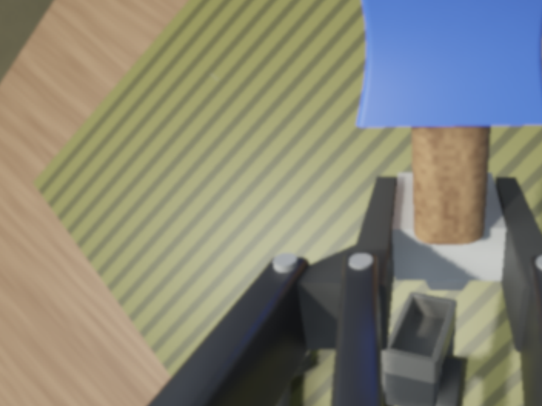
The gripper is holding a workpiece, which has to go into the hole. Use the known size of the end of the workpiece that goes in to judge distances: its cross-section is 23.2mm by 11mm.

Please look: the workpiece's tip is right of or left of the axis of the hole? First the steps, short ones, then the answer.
Leading end at [445, 269], hole at [422, 324]
Gap along the axis ≈ 24.8 mm
Pushed straight in, it lands at [442, 334]
Its miss has a component of 20.8 px right
Scale that way ≈ 3.23 px/mm
Offset = 20.8 / 3.23 = 6.4 mm
Answer: right
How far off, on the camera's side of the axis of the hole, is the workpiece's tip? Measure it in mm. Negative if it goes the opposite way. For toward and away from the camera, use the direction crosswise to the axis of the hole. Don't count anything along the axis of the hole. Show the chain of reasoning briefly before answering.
Leading end at [445, 269], hole at [422, 324]
Gap along the axis ≈ 24.8 mm
Pushed straight in, it lands at [442, 334]
Its miss has a component of 9.5 px towards the camera
Scale that way ≈ 2.26 px/mm
Offset = 9.5 / 2.26 = 4.2 mm
Answer: +4.2
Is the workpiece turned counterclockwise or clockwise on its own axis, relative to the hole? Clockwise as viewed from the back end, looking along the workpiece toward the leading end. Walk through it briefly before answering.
Across its leading end, its midline runs from [429, 269] to [460, 269]
Matched to the hole, that would run from [430, 267] to [460, 272]
So it's rolled about 15° counterclockwise
Answer: counterclockwise
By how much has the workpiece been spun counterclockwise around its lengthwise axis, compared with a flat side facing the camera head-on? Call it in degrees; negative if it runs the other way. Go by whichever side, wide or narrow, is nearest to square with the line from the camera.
+2
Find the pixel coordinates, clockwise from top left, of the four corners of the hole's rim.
[414, 295], [450, 302], [431, 356], [390, 347]
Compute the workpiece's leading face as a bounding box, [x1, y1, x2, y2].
[429, 250, 462, 290]
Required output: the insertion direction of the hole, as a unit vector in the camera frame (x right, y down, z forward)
[0.01, 0.85, 0.52]
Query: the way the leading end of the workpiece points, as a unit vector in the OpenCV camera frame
[0.02, 0.86, 0.52]
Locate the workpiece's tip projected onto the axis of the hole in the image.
[422, 260]
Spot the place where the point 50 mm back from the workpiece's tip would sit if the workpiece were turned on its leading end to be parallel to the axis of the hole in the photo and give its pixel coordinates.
[451, 96]
